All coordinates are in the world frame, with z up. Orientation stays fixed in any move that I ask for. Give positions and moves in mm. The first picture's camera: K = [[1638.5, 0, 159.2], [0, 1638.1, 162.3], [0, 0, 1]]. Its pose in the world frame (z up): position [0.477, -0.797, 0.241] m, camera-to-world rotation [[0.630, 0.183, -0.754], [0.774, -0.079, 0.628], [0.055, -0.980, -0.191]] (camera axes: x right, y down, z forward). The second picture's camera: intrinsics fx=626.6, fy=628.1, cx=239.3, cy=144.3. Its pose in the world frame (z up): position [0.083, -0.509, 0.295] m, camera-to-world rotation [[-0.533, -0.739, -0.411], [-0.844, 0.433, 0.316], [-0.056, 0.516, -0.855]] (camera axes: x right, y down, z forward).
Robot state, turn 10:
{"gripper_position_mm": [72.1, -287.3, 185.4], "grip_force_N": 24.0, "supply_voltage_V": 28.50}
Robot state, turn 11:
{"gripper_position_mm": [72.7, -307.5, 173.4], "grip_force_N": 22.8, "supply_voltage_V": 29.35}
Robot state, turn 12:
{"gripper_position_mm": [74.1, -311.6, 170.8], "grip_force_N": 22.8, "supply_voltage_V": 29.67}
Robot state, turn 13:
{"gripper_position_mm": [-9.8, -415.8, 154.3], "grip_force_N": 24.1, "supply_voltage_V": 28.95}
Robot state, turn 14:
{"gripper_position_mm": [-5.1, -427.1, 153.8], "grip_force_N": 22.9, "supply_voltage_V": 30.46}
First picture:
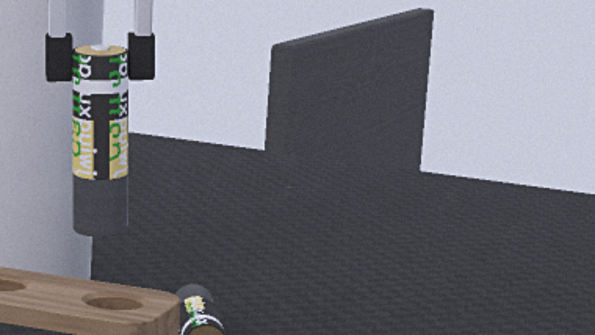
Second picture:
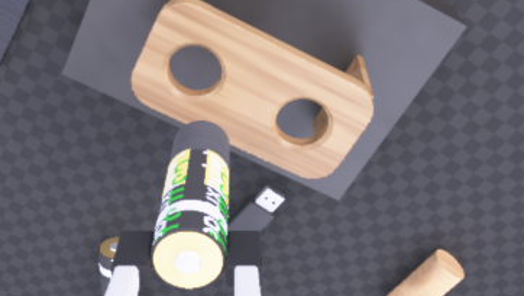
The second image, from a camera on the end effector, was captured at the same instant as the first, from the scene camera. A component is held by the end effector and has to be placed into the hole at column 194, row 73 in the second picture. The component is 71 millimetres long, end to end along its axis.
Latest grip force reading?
22.9 N

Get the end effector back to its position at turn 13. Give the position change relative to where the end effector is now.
[-4.7, 11.3, 0.5]
